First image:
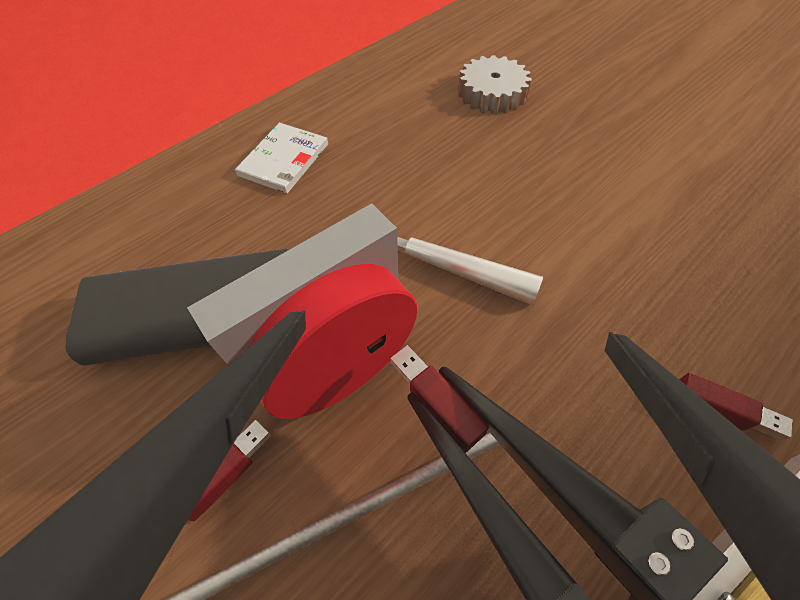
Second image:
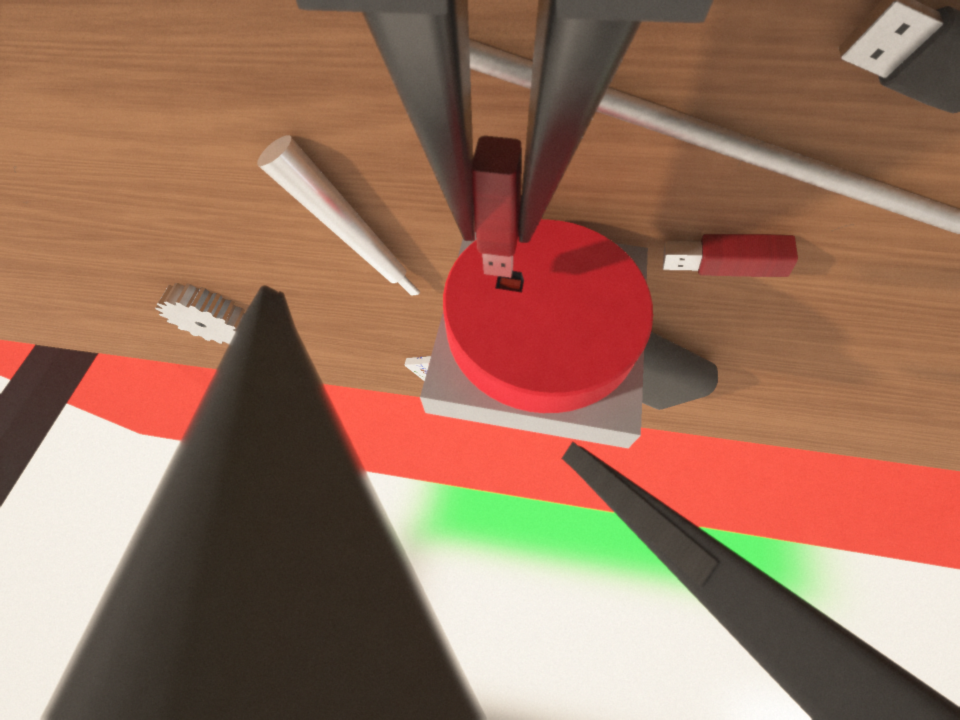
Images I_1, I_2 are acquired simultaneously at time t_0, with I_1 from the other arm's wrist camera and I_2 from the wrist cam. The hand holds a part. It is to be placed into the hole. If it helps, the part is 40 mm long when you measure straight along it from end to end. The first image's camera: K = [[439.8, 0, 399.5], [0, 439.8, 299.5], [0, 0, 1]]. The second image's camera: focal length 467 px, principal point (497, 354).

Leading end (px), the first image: (398, 355)
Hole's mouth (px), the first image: (377, 344)
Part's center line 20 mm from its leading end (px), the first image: (435, 395)
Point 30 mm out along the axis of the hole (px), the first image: (427, 406)
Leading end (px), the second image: (499, 266)
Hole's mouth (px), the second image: (510, 280)
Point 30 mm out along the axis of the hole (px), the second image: (515, 211)
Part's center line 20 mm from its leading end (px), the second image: (498, 219)
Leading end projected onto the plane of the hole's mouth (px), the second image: (498, 284)
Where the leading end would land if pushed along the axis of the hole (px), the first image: (383, 337)

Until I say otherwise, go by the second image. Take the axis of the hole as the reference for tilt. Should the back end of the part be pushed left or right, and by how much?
Right, 2.1°

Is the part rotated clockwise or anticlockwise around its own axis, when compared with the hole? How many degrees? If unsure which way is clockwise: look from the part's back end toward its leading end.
Anticlockwise, 0.3 deg

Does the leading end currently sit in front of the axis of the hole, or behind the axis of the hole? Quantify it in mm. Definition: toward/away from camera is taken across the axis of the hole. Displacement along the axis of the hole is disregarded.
In front, 1.9 mm

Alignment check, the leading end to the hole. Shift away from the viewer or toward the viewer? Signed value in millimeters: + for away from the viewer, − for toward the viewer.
1.9

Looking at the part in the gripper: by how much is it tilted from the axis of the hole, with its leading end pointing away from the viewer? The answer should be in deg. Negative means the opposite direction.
1.1

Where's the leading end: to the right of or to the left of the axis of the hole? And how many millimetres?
Left, 3.6 mm

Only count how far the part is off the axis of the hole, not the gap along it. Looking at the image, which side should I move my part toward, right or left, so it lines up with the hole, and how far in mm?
Right, 3.6 mm

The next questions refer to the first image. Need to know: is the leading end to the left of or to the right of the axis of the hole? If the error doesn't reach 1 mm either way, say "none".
Right

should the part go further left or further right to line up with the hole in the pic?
further left
